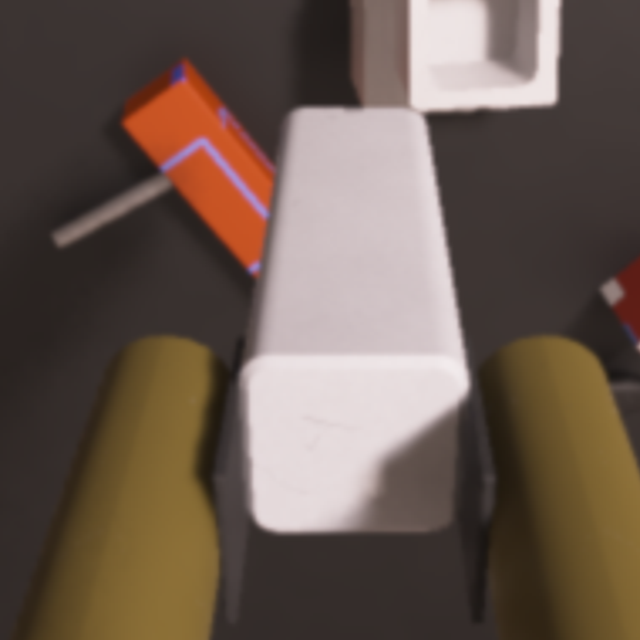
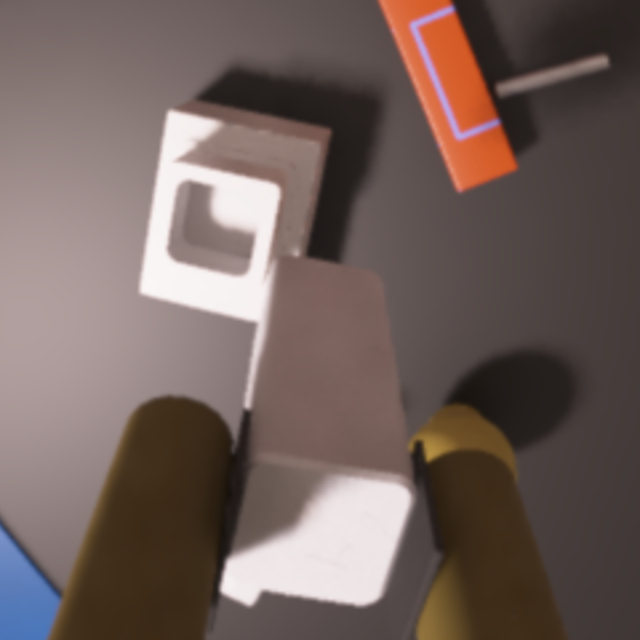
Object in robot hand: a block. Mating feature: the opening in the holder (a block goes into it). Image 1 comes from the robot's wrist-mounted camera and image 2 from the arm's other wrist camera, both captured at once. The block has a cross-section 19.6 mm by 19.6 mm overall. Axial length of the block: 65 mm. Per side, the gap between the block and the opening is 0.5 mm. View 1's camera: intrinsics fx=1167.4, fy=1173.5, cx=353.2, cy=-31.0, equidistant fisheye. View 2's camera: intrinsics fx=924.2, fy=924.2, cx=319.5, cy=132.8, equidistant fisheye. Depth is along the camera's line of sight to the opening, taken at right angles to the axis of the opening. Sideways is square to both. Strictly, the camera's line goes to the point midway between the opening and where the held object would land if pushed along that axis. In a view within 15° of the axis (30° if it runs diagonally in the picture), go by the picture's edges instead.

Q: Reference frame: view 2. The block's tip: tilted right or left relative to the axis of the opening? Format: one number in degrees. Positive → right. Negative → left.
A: -7
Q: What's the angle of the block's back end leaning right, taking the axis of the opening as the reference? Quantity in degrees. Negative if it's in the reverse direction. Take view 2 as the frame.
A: +7
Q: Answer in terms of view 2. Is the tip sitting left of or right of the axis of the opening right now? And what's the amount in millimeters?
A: right, 26.3 mm
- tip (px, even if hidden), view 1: x=353, y=174
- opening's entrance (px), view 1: x=484, y=35
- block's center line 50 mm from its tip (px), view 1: x=353, y=365
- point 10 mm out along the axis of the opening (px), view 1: x=497, y=52
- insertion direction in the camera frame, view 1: [-0.12, -0.25, 0.96]
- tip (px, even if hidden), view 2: x=318, y=311
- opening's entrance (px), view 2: x=213, y=228
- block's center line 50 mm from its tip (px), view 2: x=317, y=466
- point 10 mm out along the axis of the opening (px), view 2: x=202, y=240
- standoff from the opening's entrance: 46.0 mm
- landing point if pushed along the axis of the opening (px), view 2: x=341, y=241
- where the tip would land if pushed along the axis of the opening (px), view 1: x=321, y=65
